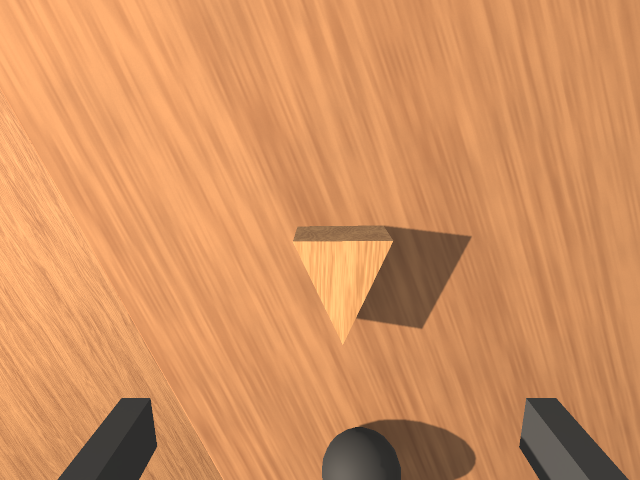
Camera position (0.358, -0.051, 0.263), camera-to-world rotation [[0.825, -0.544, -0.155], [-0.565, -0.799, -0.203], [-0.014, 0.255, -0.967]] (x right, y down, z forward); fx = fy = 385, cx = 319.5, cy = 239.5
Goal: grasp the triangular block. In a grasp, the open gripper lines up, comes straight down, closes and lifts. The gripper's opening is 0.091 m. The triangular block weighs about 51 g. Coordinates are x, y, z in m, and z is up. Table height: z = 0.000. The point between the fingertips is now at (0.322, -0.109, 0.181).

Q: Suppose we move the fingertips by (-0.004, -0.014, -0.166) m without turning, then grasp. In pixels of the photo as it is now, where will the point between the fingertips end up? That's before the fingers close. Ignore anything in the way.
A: (336, 263)

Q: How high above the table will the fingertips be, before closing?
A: 0.015 m

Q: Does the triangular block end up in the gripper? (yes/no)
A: yes

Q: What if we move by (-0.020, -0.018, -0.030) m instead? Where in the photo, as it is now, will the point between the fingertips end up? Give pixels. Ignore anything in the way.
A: (314, 422)

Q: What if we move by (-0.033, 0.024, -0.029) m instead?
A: (207, 353)

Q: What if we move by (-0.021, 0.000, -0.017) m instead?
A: (276, 412)
